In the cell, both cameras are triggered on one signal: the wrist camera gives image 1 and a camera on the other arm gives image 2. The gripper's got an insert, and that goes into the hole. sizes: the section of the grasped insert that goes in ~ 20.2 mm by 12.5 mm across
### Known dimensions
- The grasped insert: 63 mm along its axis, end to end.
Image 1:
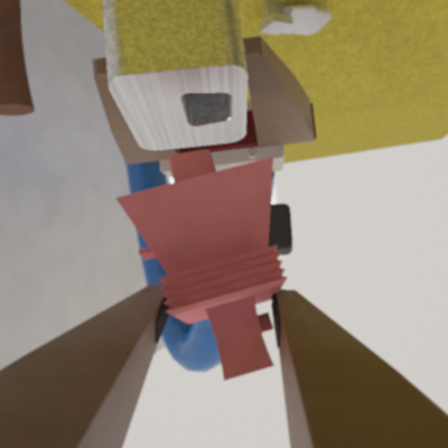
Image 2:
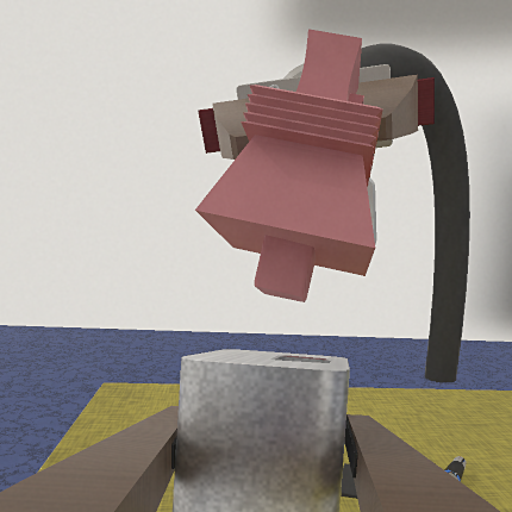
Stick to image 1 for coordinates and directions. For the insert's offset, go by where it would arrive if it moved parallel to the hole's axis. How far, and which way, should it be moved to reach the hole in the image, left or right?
7 mm right
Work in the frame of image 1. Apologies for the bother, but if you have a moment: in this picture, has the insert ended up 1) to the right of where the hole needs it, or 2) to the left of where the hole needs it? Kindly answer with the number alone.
2
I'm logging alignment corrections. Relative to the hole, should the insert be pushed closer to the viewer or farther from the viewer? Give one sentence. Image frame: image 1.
It should be pushed closer to the viewer.
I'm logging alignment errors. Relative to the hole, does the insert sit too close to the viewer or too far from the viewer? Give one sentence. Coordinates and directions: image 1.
It sits too far from the viewer.
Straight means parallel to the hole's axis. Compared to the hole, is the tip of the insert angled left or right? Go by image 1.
Left.
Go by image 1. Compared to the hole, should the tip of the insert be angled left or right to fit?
Right.
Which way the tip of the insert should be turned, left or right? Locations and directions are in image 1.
It should be turned to the right.
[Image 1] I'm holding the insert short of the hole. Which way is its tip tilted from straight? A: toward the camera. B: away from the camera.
B
